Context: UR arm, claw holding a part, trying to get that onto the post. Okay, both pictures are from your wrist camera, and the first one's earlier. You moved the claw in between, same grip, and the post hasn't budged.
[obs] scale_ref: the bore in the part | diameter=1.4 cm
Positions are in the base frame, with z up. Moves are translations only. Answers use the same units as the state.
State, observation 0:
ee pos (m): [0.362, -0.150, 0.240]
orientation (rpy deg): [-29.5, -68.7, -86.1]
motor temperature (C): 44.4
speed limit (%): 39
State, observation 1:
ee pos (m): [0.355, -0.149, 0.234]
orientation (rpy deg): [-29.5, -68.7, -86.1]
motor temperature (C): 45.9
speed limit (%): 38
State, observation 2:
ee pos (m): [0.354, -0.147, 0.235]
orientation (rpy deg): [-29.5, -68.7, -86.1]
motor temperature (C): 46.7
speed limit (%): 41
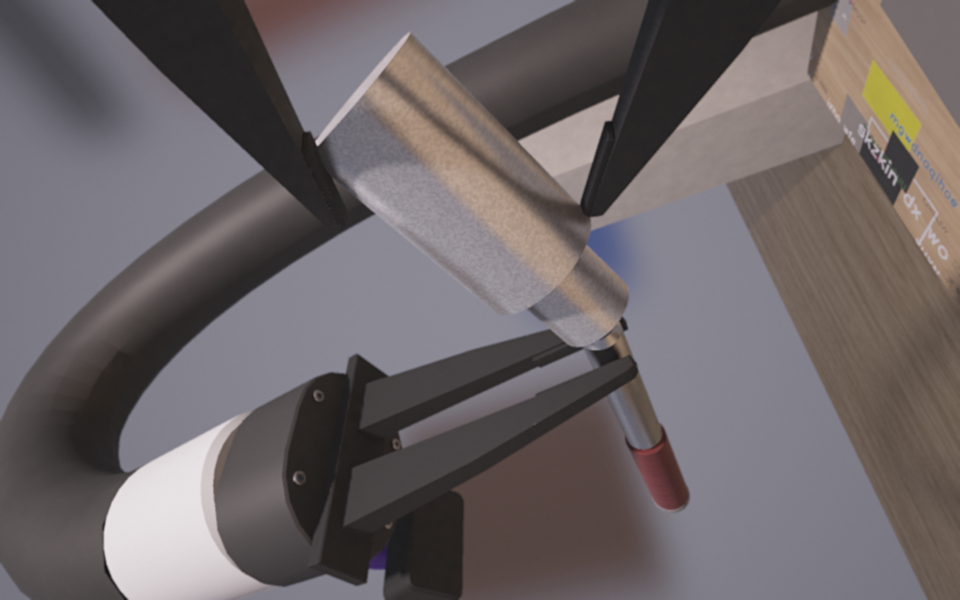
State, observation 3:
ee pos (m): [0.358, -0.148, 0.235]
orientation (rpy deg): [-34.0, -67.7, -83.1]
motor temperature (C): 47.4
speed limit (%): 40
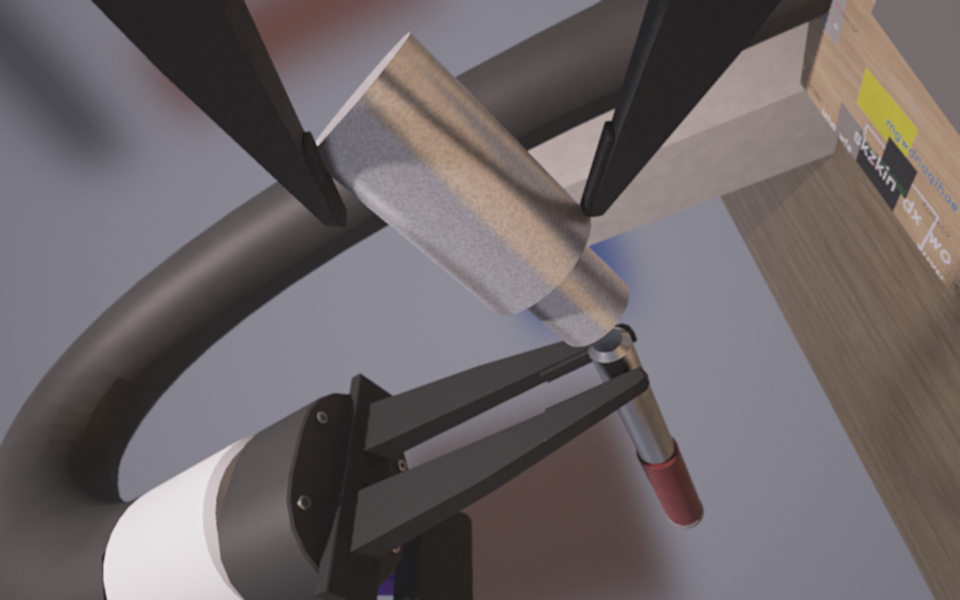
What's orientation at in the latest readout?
[-34.0, -67.7, -83.1]
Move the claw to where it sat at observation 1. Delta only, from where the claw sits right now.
[-0.003, -0.001, -0.001]
